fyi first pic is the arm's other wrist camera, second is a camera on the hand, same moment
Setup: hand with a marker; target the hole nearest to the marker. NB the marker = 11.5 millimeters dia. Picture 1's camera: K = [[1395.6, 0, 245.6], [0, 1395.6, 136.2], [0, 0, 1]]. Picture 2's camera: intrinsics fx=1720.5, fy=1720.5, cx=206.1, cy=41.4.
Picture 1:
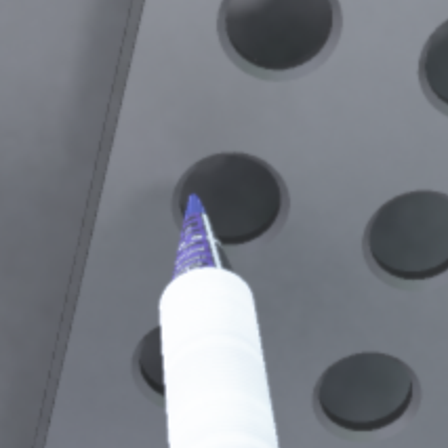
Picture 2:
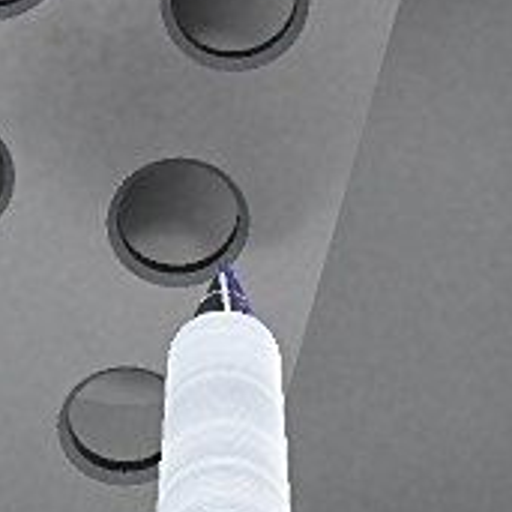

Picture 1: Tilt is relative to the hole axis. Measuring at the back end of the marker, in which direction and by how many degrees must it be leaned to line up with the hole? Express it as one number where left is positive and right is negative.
+3°
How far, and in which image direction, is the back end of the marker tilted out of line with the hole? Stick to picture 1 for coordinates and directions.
3° to the right
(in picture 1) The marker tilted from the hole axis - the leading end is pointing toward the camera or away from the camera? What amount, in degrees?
Toward, 4°
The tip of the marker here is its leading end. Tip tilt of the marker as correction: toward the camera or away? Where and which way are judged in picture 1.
As correction, the tip should be tilted 4° away from the camera.
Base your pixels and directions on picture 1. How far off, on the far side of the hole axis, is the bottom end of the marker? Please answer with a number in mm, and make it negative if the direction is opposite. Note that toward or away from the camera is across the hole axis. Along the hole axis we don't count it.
-3.7
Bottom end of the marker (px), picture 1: (193, 198)
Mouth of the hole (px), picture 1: (230, 205)
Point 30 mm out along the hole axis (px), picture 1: (239, 320)
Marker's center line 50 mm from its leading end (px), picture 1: (223, 441)
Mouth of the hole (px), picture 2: (178, 223)
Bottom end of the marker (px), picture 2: (224, 264)
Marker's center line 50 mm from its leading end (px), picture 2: (223, 484)
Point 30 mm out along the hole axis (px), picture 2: (185, 349)
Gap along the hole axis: 4.2 mm
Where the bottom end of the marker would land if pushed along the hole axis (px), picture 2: (222, 249)
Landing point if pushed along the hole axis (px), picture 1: (193, 184)
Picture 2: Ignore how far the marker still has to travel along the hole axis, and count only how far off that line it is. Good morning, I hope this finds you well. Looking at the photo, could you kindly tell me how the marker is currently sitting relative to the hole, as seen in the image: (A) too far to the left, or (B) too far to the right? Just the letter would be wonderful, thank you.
B
